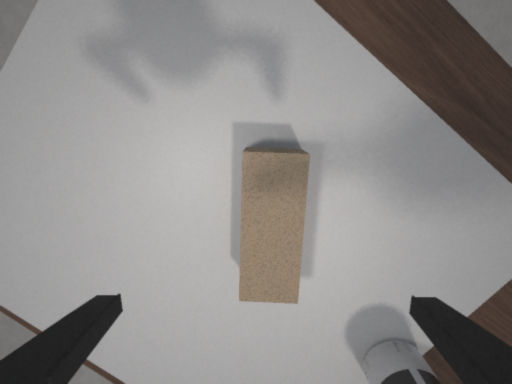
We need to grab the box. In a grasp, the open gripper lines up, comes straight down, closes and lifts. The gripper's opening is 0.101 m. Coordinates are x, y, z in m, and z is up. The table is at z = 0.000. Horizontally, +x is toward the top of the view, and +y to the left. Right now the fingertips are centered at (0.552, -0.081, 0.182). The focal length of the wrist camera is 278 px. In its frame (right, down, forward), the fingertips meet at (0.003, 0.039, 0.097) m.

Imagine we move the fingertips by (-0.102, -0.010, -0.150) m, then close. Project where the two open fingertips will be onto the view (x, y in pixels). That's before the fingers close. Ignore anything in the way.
(221, 299) and (326, 300)

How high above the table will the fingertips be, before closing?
0.032 m

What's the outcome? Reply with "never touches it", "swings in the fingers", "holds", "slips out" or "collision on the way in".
never touches it

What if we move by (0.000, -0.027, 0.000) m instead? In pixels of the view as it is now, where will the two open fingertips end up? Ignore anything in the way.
(198, 303) and (491, 305)

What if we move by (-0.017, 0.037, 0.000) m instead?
(29, 341) and (300, 344)

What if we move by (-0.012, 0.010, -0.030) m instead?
(134, 284) and (350, 285)

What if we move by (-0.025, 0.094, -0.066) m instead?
(29, 269) and (192, 269)

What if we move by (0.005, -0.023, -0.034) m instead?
(205, 248) and (424, 248)

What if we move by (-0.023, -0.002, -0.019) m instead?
(153, 322) and (385, 325)

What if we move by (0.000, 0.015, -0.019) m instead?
(110, 273) and (350, 274)

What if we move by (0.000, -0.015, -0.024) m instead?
(182, 269) and (417, 270)
